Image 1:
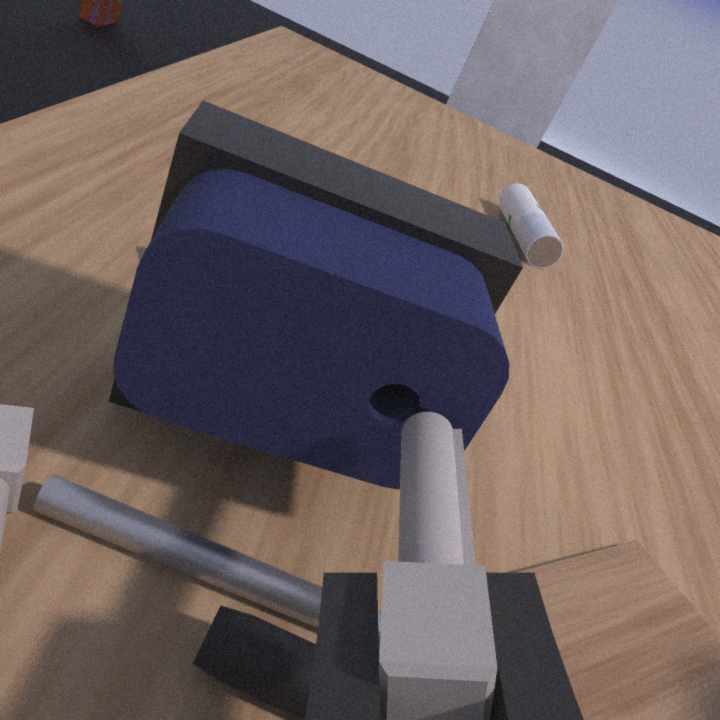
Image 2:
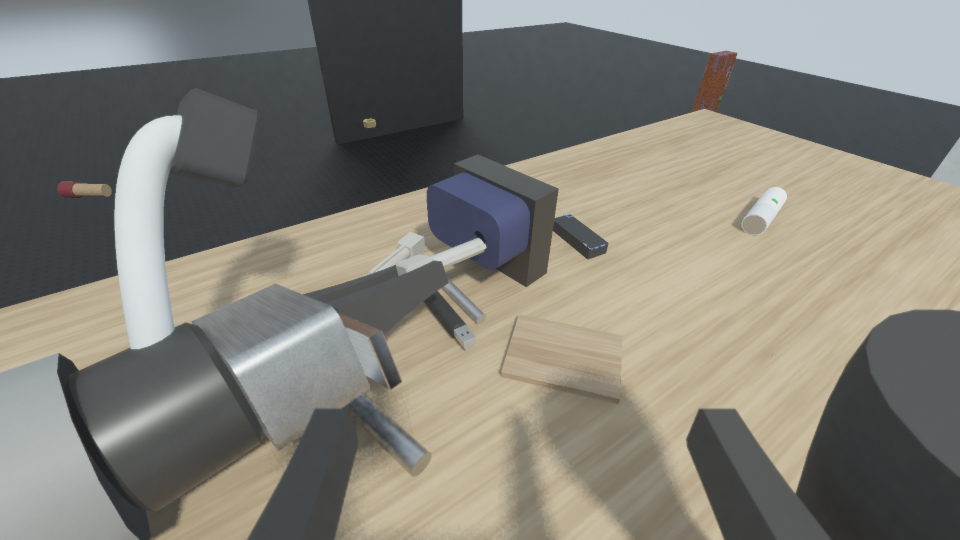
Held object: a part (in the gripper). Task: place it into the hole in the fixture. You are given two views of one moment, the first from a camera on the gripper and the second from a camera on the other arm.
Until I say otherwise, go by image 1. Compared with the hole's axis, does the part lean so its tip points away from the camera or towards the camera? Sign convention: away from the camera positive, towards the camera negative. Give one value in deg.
5.2
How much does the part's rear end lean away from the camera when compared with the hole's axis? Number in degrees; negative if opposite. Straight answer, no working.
-5.2
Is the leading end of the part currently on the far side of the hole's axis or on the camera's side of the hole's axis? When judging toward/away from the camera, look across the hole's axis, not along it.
Far side
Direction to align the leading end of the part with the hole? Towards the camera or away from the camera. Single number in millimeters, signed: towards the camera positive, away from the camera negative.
2.7
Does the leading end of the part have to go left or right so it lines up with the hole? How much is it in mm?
5.4 mm left
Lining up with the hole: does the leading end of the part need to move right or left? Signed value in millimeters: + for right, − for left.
-5.4
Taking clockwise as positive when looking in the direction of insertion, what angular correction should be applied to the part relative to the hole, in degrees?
22.4°
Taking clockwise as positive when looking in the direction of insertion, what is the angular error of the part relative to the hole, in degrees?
-22.4°
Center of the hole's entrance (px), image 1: [394, 404]
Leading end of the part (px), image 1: [427, 431]
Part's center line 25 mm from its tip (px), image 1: [430, 531]
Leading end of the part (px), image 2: [480, 245]
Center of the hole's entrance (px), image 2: [479, 238]
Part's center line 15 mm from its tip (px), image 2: [460, 253]
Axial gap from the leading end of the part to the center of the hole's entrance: 4.9 mm
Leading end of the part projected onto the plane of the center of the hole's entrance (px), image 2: [486, 241]
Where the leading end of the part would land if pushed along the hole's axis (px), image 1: [425, 413]
